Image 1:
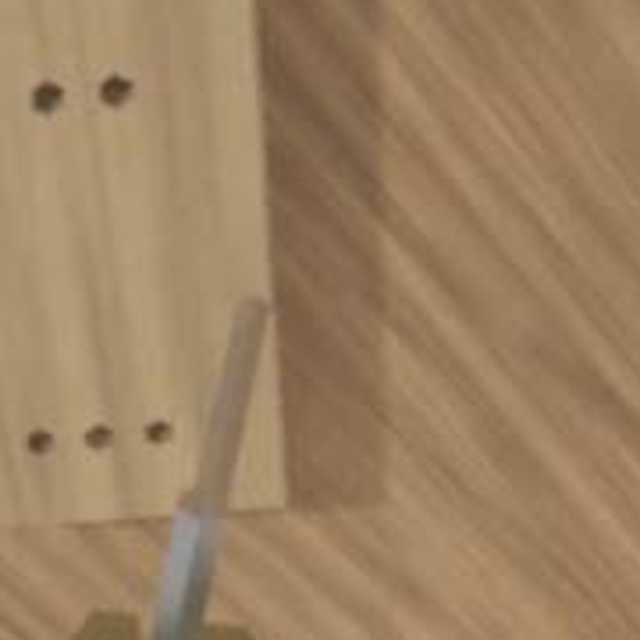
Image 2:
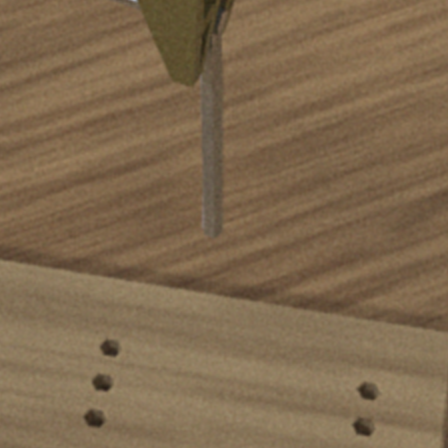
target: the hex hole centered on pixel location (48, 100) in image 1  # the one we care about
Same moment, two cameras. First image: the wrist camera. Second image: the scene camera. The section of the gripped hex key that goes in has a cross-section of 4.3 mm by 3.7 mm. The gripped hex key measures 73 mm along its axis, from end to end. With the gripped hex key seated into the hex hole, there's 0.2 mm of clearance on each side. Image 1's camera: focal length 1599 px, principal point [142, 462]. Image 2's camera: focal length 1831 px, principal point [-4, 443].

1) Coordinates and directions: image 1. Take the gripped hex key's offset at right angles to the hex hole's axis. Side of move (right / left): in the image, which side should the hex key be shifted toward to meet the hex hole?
Left
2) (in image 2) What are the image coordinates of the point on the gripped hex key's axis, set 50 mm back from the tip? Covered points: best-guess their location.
[211, 90]
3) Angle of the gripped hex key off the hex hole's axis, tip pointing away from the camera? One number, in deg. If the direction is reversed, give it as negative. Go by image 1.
3
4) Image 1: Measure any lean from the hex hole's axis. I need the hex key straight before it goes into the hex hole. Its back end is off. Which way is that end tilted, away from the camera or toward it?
Toward the camera.
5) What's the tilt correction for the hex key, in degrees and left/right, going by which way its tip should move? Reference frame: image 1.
9° left
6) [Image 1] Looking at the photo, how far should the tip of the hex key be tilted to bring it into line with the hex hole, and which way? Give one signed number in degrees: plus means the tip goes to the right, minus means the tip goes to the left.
-9°
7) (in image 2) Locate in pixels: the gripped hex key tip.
[213, 229]
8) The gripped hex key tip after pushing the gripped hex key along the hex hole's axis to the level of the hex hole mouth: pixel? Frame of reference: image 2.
[203, 303]
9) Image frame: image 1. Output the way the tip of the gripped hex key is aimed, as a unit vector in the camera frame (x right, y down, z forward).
[0.17, -0.57, 0.80]
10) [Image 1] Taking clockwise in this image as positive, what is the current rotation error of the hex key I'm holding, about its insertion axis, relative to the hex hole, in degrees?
+14°
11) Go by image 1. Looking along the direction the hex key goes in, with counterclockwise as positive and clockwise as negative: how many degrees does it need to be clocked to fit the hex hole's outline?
14°
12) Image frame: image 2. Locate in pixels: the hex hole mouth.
[103, 381]
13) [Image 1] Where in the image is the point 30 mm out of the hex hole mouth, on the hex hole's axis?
[33, 219]
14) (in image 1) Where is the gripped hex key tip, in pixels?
[253, 309]
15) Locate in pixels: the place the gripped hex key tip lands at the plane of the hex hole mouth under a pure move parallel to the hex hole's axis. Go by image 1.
[244, 203]
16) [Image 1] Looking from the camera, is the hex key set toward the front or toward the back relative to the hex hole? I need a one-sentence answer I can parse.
It is set toward the back.
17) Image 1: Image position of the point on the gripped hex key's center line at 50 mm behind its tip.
[192, 575]
